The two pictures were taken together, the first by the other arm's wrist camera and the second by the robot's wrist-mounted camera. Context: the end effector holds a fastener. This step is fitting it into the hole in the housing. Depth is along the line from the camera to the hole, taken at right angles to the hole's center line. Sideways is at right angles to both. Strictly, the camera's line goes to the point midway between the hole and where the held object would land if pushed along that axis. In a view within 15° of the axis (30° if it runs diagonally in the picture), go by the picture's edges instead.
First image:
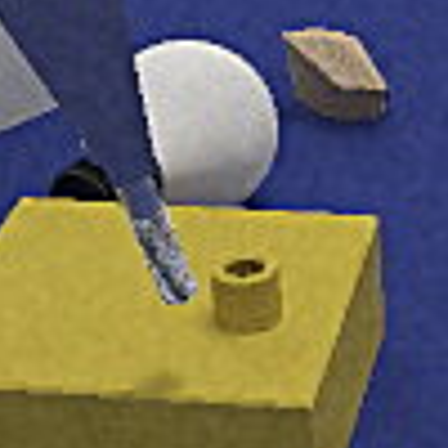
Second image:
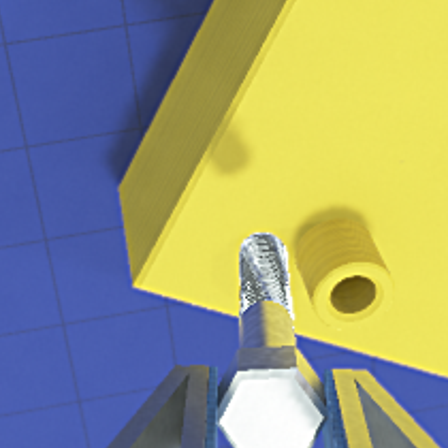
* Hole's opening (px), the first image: (244, 264)
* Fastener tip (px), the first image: (179, 293)
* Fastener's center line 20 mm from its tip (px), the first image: (142, 203)
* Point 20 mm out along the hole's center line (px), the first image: (235, 159)
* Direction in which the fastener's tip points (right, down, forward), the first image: [0.17, 0.69, 0.70]
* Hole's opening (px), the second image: (354, 298)
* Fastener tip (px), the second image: (262, 252)
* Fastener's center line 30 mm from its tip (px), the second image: (269, 378)
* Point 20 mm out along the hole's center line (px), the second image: (402, 407)
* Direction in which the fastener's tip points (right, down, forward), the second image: [0.06, -0.21, 0.98]
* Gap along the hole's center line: 5.2 mm
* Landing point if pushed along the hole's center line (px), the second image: (254, 228)
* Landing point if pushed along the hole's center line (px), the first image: (182, 320)
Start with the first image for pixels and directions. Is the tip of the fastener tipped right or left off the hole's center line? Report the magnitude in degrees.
Right, 12°
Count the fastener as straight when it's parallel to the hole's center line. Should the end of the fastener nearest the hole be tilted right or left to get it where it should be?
left
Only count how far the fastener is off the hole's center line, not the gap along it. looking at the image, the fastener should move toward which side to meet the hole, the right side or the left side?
the right side
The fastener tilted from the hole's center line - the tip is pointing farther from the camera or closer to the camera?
Farther
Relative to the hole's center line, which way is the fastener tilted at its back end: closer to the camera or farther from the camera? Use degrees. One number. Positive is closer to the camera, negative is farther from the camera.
13
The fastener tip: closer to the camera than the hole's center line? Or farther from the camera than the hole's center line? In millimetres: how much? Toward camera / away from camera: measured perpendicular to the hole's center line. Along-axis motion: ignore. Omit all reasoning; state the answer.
Closer, 16.4 mm
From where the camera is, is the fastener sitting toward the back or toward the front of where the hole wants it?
front
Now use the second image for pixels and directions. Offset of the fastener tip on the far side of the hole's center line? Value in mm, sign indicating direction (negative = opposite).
-17.5
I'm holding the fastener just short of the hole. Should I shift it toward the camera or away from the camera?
I should shift it away from the camera.
